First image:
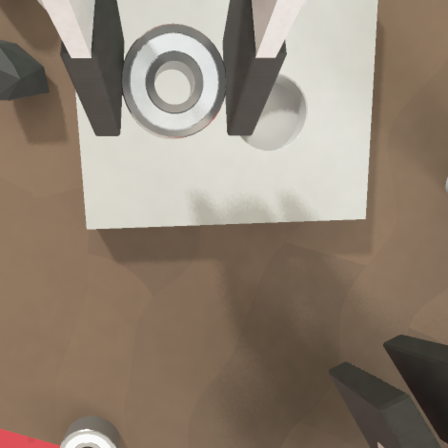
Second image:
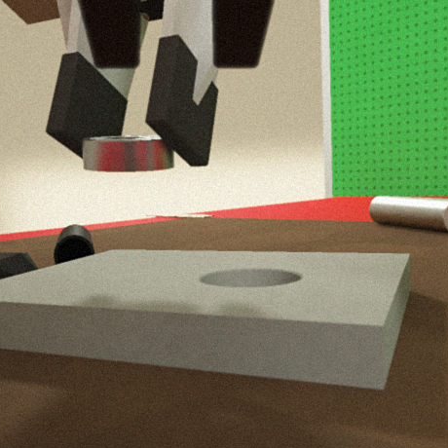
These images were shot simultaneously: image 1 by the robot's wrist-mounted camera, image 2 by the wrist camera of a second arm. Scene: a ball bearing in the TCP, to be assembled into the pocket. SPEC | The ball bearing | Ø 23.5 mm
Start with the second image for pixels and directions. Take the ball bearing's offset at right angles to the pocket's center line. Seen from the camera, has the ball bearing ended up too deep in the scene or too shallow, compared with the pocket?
Too deep
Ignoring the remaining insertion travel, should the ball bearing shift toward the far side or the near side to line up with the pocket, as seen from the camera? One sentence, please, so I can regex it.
It should shift toward the near side.
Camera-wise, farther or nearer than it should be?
Farther
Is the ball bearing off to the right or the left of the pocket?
It's off to the left.
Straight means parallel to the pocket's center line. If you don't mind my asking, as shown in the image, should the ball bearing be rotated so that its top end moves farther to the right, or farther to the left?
Its top end should move 2.2° farther to the left.
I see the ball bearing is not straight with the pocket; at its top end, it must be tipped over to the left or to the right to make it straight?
It must be tipped to the left.
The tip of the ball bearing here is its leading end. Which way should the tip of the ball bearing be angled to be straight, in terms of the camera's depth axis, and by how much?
Toward the camera, 6.3°
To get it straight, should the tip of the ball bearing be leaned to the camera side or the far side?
Lean it 6.3° to the camera side.
